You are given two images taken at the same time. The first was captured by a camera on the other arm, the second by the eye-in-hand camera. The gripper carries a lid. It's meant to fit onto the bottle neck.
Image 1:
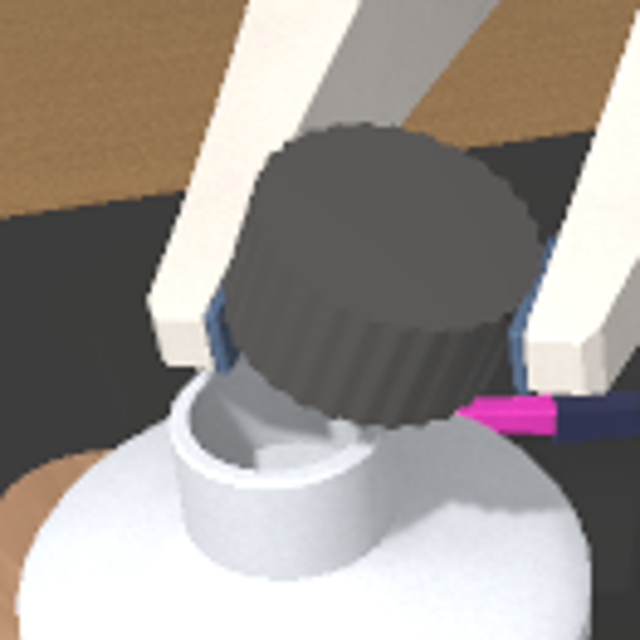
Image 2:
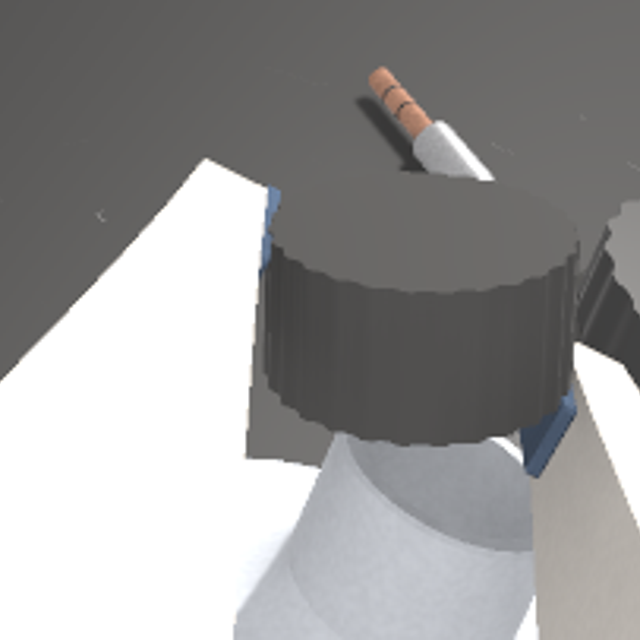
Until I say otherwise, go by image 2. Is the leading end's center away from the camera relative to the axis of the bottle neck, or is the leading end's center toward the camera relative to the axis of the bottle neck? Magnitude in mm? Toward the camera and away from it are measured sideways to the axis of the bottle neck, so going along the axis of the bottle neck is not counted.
Toward, 5.2 mm
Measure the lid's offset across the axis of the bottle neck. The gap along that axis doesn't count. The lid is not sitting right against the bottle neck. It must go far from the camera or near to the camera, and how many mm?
Far from the camera, by 5.2 mm.
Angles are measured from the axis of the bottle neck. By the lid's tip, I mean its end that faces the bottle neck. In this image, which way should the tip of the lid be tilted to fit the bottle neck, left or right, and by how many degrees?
Left, 20 degrees
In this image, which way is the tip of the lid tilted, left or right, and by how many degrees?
Right, 20 degrees
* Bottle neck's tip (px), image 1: (279, 410)
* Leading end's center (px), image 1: (359, 321)
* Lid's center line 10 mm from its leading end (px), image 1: (390, 245)
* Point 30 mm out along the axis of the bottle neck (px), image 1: (250, 148)
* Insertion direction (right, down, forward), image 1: [0.15, 0.73, 0.67]
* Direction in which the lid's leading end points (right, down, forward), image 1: [-0.17, 0.60, 0.78]
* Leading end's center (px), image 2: (418, 366)
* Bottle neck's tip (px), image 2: (454, 470)
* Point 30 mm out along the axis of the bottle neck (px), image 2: (587, 179)
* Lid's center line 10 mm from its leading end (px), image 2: (422, 257)
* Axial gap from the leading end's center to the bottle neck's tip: 9.7 mm
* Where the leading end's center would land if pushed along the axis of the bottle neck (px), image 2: (375, 461)
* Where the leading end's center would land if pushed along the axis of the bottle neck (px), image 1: (365, 400)
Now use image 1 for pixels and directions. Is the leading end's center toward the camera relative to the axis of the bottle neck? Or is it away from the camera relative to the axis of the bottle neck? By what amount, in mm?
Away, 0.3 mm
